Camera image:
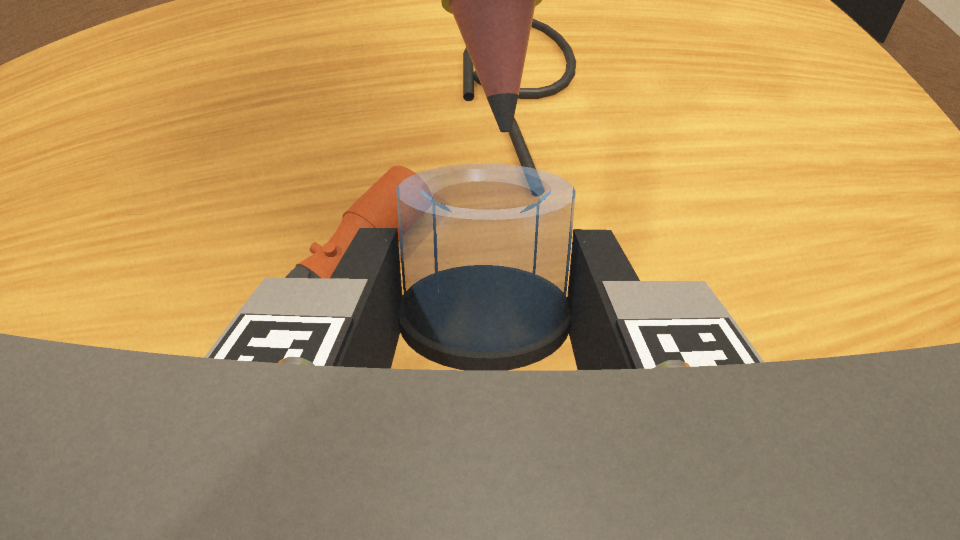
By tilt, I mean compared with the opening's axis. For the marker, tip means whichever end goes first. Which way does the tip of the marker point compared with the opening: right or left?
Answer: Right
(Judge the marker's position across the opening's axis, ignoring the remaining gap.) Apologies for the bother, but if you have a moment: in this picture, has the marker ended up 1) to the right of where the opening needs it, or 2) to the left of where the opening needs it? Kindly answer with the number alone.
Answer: 1
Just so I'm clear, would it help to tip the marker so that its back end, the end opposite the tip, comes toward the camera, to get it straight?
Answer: Yes
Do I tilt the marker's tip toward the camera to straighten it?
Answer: No.
